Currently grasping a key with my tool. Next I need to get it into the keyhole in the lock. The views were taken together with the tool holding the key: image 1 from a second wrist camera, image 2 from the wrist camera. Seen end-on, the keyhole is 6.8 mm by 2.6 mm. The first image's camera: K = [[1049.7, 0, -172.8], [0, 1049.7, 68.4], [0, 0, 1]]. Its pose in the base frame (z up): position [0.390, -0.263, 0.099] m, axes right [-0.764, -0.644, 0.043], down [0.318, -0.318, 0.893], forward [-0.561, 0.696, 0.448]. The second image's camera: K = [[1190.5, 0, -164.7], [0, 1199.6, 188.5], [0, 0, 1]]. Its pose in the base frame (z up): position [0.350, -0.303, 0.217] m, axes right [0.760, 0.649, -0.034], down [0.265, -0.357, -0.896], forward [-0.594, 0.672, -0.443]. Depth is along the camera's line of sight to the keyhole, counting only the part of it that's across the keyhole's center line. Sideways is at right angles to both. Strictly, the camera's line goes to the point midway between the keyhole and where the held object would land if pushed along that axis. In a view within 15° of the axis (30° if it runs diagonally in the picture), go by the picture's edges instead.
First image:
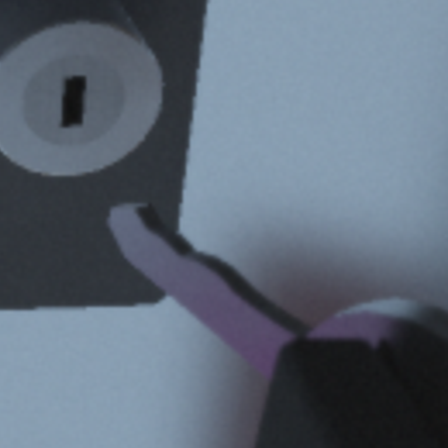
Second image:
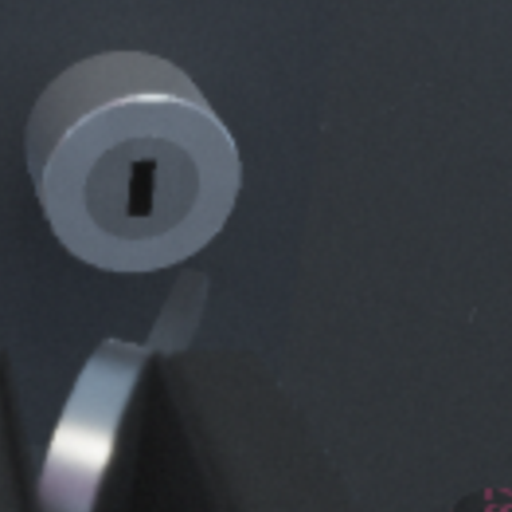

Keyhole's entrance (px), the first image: (73, 101)
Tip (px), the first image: (117, 213)
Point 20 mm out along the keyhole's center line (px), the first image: (114, 195)
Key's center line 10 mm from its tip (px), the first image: (188, 270)
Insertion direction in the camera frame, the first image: [0.00, -0.45, 0.89]
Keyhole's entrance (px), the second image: (141, 189)
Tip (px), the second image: (196, 286)
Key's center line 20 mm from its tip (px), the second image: (144, 403)
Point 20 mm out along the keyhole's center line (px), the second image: (189, 286)
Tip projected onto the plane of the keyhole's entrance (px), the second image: (142, 180)
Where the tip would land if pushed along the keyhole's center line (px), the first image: (72, 109)
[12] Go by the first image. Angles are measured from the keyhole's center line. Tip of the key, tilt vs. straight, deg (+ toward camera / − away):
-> 13°
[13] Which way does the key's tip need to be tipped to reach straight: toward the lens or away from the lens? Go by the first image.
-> Away from the lens, by 13°.
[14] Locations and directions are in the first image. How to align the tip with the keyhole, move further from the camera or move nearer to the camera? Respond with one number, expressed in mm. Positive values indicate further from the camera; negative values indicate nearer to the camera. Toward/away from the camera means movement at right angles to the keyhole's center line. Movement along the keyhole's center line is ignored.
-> -0.9
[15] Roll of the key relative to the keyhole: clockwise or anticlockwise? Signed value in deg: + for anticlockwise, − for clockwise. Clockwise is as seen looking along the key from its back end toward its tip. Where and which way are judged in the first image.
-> -2
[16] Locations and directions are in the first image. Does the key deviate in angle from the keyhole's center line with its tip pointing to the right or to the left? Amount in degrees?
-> Left, 23 degrees
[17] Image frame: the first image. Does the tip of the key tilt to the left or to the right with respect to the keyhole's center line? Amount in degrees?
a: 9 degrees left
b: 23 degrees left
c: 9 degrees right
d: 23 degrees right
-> b
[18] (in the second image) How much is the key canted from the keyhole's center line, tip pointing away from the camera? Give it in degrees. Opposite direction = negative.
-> 15
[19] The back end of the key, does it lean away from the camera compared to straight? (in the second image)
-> No
